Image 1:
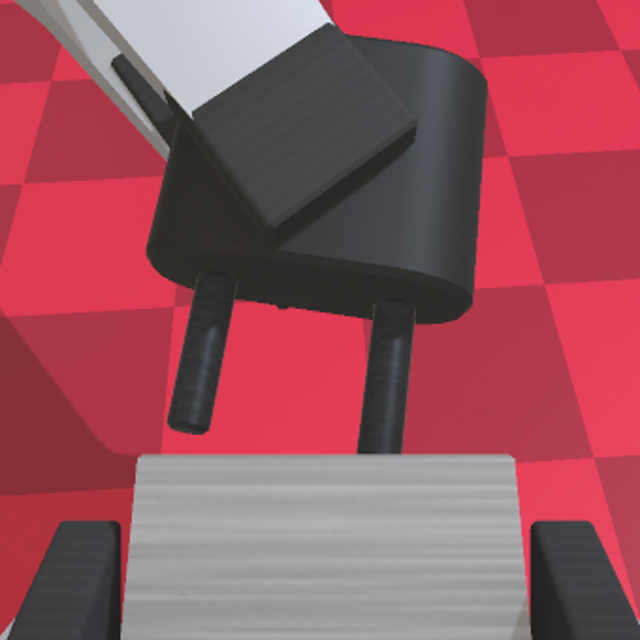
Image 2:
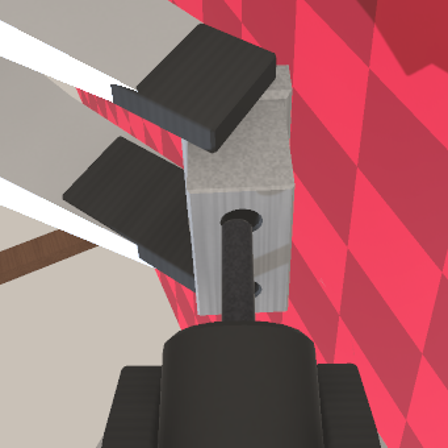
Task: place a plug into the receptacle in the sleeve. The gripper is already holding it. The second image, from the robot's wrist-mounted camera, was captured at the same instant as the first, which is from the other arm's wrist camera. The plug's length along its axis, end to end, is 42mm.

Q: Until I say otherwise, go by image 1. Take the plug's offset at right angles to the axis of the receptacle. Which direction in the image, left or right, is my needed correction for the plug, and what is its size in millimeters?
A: Right, 4.3 mm
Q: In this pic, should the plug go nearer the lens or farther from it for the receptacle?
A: Farther
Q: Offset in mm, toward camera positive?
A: 0.7 mm
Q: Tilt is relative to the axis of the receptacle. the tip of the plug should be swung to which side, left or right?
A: right
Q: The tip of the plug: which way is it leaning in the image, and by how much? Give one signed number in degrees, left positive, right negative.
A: 8.4°
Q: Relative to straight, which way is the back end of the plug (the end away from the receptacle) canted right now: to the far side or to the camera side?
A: Camera side
